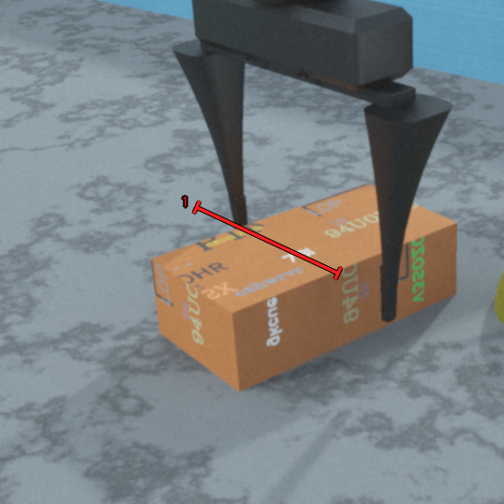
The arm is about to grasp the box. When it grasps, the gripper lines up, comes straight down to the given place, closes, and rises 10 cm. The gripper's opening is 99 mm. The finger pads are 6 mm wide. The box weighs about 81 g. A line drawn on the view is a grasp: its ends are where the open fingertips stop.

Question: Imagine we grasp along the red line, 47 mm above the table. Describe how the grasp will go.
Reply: The fingers miss it, and close on air.
